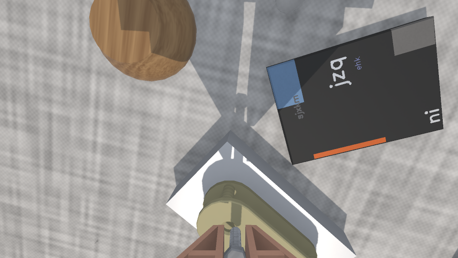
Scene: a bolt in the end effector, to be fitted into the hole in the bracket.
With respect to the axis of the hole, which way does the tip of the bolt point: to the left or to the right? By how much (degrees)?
Left, 2°

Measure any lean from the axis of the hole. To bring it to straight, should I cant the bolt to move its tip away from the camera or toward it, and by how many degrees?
Tip toward the camera, 19°

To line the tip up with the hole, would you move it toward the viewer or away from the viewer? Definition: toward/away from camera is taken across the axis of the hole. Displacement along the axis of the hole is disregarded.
Away

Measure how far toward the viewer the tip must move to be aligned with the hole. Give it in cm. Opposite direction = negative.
-0.09

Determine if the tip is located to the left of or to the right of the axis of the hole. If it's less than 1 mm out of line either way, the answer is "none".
Right

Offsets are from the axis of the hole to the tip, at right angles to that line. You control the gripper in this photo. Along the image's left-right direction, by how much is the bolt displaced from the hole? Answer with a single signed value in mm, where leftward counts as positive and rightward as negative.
-2.8 mm
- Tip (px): [235, 231]
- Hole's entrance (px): [228, 228]
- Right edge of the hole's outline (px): [234, 229]
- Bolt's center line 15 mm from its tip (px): [235, 250]
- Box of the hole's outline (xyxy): [222, 223, 234, 233]
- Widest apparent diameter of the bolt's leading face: 11 px
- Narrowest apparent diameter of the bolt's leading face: 11 px
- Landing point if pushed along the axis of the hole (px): [235, 227]
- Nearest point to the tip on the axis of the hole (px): [227, 232]
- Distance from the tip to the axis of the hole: 0.29 cm
